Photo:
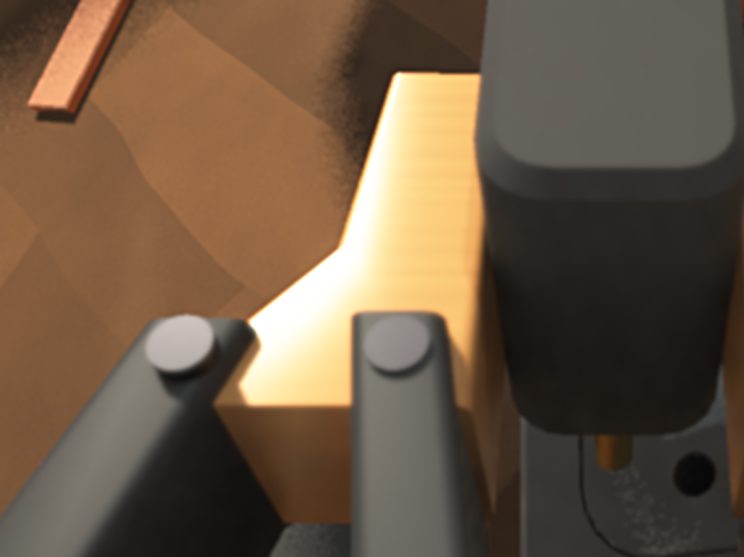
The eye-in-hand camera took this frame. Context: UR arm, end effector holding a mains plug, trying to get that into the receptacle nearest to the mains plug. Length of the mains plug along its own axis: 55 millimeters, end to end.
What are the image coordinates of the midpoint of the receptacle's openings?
(689, 400)
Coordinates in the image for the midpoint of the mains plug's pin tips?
(614, 382)
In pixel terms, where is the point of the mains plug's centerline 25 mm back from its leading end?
(614, 256)
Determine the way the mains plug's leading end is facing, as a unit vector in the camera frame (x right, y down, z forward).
[-0.03, 0.60, 0.80]
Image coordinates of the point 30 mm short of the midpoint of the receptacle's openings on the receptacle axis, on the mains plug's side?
(592, 316)
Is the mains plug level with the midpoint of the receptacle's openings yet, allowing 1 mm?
No
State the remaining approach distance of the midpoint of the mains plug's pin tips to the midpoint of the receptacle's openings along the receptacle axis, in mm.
12.5 mm
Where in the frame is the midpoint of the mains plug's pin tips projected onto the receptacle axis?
(653, 369)
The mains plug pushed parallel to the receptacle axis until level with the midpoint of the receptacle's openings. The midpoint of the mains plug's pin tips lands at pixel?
(652, 411)
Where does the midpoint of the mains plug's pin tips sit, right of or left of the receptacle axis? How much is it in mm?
5.0 mm left
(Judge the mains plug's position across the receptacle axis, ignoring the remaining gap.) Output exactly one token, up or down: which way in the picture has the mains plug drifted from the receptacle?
down
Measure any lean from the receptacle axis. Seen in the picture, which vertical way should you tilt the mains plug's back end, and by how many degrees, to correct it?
Down, 11.1°
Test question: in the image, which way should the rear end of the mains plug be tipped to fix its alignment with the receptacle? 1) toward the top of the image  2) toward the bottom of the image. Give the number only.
2
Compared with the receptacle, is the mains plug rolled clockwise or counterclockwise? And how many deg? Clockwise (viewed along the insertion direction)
0.0°
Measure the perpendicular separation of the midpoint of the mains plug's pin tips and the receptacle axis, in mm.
5.1
